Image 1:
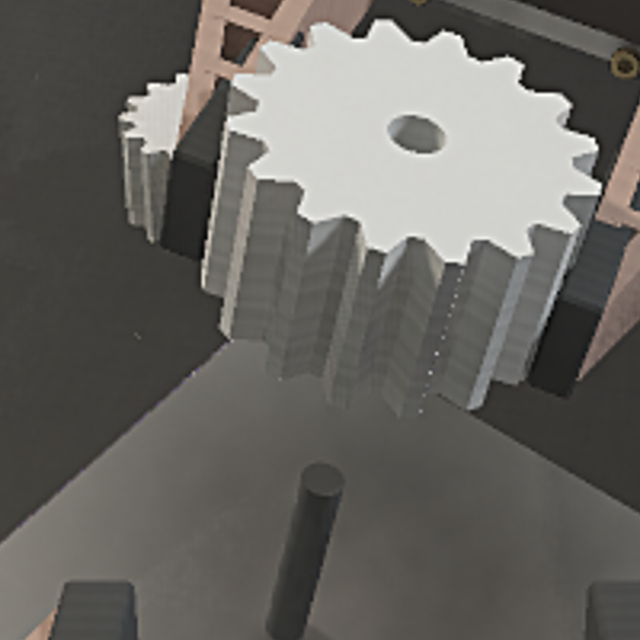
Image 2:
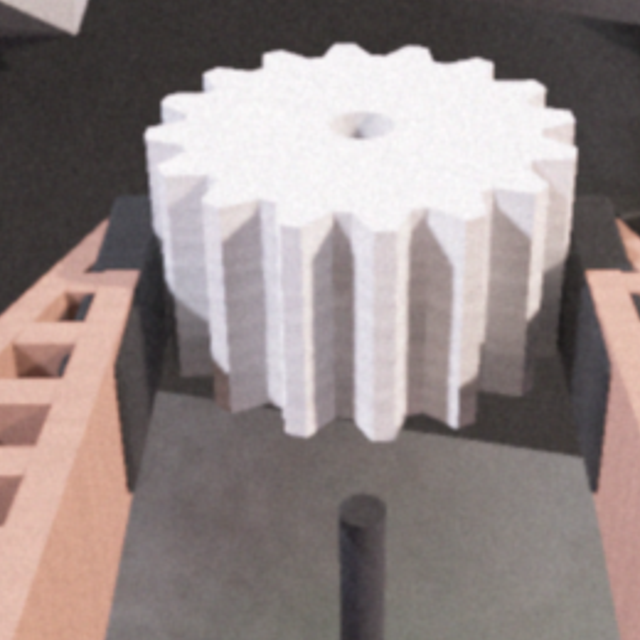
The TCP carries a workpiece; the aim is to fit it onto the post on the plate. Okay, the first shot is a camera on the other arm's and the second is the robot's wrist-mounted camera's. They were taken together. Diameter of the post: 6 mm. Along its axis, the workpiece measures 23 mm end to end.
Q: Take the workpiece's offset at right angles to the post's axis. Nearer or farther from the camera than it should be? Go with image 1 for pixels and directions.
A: farther
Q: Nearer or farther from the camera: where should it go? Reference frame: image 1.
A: nearer
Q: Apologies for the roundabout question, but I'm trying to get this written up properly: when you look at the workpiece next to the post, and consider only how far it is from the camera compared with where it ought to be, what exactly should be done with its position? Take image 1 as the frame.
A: Move it closer to the camera
